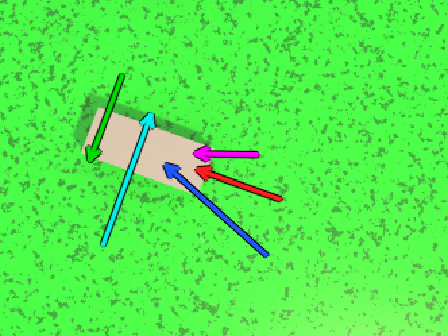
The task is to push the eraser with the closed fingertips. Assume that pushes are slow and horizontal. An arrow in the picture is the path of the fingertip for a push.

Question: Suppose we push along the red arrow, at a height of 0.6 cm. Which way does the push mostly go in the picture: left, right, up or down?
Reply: left

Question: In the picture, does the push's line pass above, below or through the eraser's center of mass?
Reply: Through it

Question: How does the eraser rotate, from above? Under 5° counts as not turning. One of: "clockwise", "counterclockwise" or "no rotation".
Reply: no rotation
